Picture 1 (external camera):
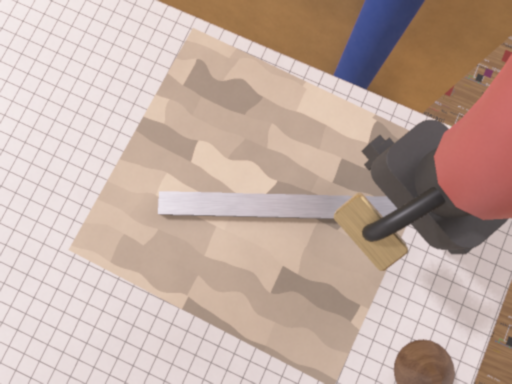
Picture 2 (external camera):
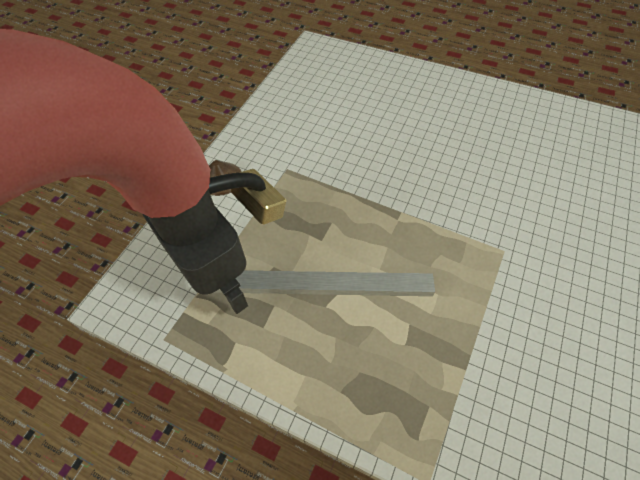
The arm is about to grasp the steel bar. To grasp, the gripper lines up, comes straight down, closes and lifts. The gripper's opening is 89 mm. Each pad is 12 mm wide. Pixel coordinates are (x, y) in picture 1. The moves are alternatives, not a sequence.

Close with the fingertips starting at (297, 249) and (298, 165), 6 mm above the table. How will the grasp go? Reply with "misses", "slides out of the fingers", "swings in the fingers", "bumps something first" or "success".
success

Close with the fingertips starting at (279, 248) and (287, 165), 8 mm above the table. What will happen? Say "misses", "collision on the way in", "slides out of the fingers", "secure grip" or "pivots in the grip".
secure grip

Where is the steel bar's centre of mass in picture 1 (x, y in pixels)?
(283, 206)
